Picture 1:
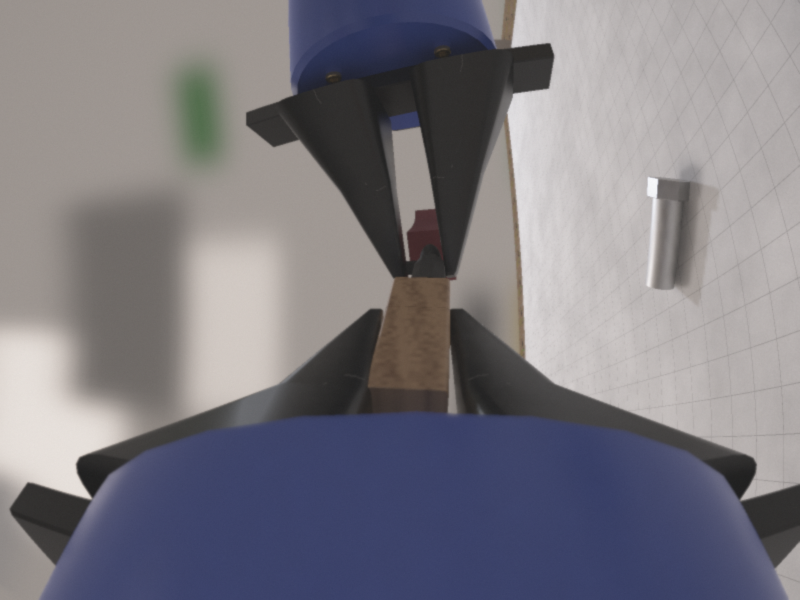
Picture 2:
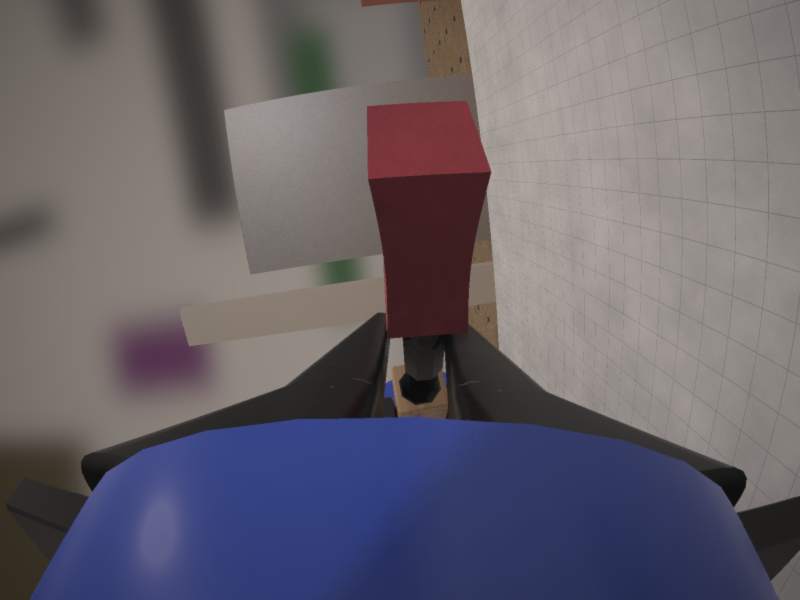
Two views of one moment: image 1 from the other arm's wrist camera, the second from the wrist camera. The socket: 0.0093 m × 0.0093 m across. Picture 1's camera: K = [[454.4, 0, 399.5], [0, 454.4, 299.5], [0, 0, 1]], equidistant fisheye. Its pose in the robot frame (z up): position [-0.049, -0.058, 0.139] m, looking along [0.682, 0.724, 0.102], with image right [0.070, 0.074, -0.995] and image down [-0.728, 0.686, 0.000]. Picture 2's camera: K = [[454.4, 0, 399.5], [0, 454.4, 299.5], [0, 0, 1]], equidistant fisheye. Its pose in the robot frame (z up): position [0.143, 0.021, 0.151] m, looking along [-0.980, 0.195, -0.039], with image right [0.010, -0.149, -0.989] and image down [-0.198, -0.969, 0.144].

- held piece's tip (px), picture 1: [427, 289]
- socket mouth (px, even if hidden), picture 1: [421, 302]
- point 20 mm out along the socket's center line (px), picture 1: [425, 268]
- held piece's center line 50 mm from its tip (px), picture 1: [434, 239]
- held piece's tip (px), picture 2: [423, 367]
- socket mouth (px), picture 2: [419, 385]
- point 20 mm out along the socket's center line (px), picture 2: [420, 354]
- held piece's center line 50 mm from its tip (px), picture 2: [423, 214]
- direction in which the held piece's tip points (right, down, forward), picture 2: [0.04, 0.58, 0.81]
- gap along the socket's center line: 9.3 mm
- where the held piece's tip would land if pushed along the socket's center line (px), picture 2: [422, 380]
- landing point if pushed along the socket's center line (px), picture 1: [425, 306]

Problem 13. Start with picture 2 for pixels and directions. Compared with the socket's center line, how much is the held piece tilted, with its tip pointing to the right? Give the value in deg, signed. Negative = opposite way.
1

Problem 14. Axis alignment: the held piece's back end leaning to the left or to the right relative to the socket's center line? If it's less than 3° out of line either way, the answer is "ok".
ok

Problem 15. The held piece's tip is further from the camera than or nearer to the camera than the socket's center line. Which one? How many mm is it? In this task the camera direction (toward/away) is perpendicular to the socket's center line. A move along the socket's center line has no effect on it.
further, 1.3 mm

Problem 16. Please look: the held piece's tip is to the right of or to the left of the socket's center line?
right

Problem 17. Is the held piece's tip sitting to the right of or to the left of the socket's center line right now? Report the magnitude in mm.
right, 0.6 mm

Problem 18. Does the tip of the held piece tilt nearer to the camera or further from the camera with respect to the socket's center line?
nearer

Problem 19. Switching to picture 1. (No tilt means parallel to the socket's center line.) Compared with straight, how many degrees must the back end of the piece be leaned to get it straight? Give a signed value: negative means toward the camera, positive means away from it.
-5°

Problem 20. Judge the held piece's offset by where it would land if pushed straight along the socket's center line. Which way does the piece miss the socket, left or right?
right

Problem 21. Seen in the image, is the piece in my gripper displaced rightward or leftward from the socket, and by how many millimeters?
Rightward, 1.0 mm
